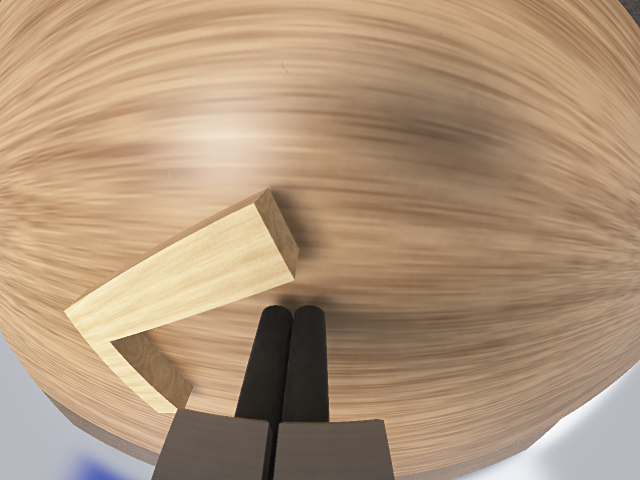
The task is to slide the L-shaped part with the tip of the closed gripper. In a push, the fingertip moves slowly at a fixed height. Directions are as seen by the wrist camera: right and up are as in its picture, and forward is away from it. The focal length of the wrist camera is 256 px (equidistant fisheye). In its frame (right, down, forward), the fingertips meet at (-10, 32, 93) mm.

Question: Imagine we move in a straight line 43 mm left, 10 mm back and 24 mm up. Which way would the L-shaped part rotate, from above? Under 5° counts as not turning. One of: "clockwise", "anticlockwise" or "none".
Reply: anticlockwise
